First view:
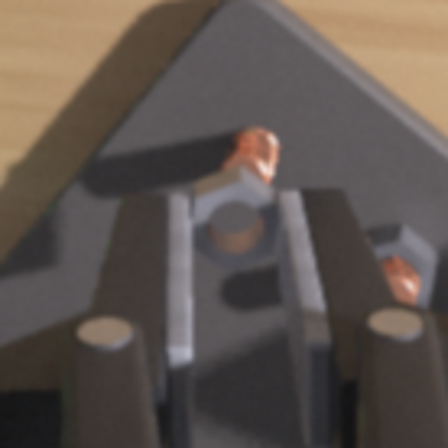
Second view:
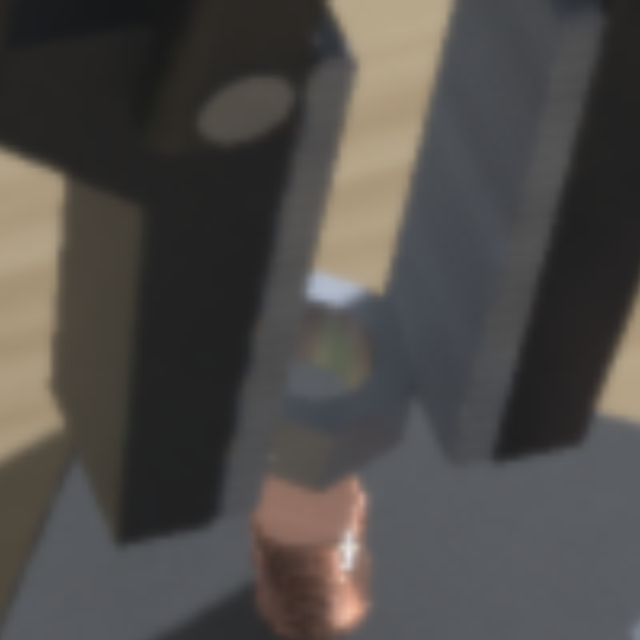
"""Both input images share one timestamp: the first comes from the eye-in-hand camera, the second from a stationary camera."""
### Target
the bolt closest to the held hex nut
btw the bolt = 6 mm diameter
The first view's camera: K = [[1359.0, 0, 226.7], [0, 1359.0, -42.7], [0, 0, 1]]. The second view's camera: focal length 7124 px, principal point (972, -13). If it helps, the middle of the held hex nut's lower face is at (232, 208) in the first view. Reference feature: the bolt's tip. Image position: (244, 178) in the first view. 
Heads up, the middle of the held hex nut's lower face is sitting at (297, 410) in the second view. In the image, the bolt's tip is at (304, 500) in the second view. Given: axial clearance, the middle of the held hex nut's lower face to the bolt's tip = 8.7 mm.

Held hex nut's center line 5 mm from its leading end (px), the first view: (234, 226)
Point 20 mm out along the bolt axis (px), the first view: (215, 251)
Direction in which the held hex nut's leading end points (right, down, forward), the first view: [-0.04, -0.22, 0.97]
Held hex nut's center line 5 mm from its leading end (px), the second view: (311, 349)
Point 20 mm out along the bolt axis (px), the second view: (285, 284)
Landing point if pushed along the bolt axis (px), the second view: (306, 501)
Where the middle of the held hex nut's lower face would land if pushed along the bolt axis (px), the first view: (244, 179)

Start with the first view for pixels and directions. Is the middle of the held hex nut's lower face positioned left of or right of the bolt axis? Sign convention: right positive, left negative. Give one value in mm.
0

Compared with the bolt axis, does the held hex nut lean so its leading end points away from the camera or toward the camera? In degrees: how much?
5 degrees away

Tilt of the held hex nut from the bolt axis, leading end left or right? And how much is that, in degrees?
11 degrees left

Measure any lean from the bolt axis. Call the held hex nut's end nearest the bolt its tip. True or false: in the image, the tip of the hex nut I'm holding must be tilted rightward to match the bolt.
True
